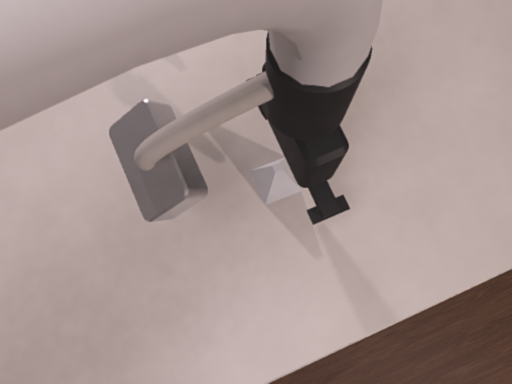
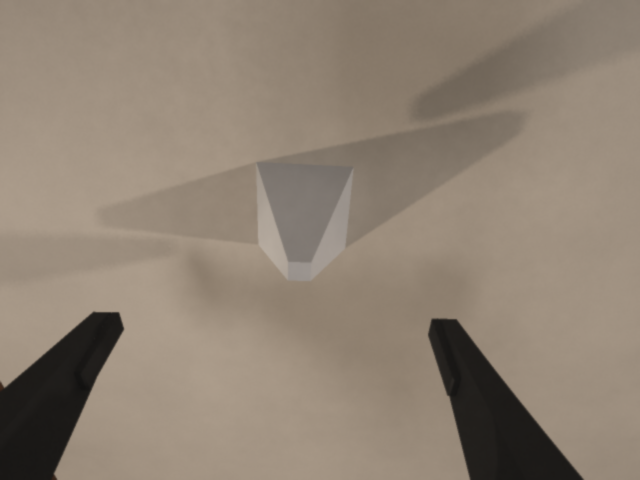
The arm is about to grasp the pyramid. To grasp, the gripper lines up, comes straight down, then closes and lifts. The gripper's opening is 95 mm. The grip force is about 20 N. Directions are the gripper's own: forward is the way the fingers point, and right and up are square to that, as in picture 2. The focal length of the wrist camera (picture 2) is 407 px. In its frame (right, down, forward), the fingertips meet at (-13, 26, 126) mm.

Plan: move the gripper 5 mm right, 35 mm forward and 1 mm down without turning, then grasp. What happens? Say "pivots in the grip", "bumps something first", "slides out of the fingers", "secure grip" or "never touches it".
secure grip

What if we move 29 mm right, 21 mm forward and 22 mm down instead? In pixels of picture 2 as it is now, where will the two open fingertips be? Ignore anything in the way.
(233, 326) and (480, 330)

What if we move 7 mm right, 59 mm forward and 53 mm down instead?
(208, 318) and (398, 322)
